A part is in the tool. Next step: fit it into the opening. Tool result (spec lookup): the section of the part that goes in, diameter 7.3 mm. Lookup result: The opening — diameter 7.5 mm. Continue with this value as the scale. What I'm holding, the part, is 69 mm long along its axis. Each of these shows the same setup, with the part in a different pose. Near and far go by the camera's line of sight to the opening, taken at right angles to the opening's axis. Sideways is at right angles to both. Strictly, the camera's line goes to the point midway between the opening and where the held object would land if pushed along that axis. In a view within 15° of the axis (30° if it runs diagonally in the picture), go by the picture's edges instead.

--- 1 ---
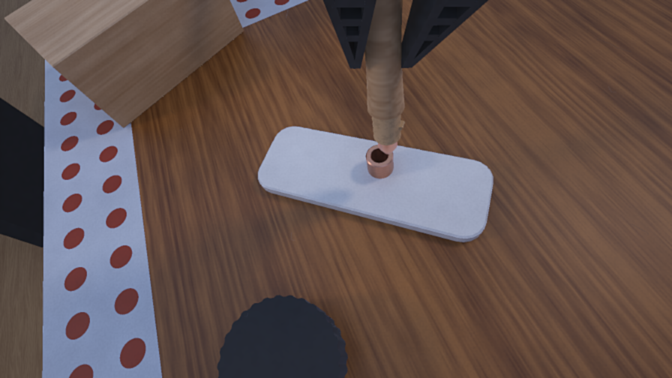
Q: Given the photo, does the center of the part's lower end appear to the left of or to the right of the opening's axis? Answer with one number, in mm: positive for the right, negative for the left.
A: 3.5
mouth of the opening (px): (379, 155)
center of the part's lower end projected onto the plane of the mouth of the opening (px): (388, 168)
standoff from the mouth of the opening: 13.0 mm

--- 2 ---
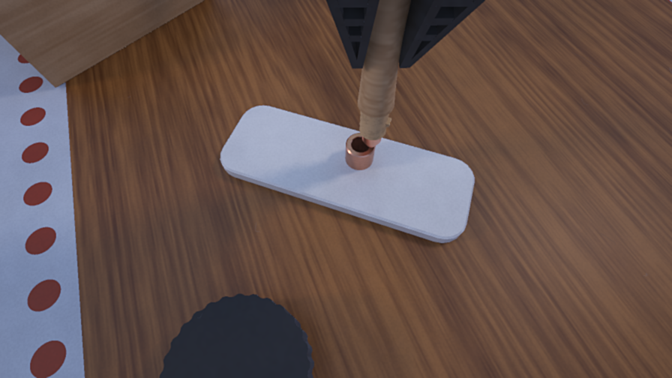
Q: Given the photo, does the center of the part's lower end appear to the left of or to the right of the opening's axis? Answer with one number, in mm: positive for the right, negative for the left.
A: 4.0
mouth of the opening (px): (360, 144)
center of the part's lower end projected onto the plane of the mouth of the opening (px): (370, 145)
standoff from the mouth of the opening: 1.2 mm

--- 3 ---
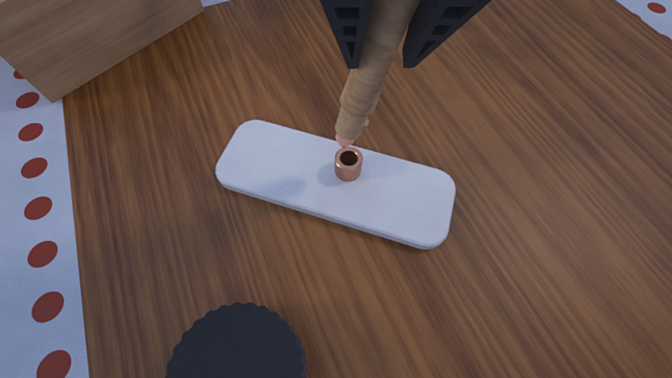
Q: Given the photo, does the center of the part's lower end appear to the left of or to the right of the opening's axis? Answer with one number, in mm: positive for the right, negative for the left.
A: -2.8
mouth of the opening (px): (348, 157)
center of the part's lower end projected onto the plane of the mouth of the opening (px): (342, 159)
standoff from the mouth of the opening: 11.3 mm

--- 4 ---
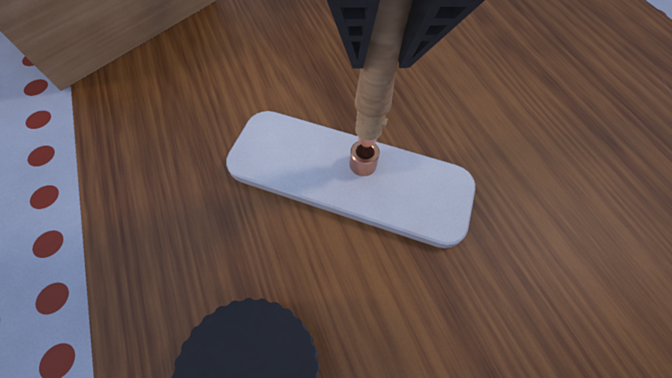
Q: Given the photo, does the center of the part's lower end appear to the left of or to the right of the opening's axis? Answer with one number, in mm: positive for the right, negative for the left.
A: 0.0
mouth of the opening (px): (365, 151)
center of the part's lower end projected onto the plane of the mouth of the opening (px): (365, 151)
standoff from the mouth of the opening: 4.9 mm

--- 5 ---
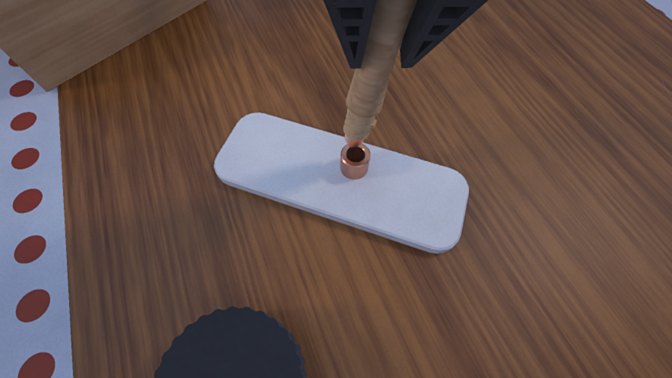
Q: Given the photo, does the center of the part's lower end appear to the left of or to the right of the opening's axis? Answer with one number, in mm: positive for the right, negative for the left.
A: -1.7
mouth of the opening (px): (355, 153)
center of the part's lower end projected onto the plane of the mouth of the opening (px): (351, 148)
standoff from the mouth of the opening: 2.9 mm

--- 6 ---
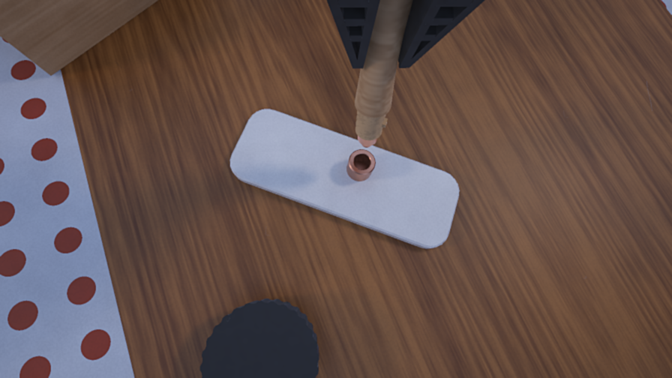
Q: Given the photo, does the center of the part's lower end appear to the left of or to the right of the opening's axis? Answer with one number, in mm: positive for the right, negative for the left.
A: -1.0
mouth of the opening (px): (362, 161)
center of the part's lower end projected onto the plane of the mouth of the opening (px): (360, 158)
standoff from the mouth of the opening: 15.3 mm
